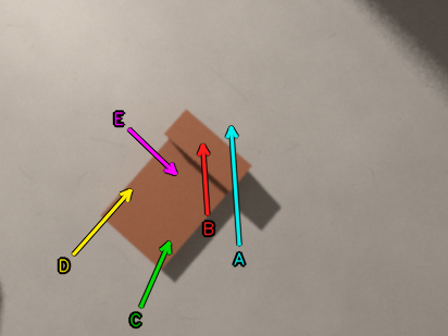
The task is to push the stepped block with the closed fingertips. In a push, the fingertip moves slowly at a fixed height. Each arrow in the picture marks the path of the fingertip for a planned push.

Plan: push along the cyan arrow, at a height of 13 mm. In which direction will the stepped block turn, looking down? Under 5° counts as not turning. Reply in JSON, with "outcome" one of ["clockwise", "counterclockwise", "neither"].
{"outcome": "counterclockwise"}
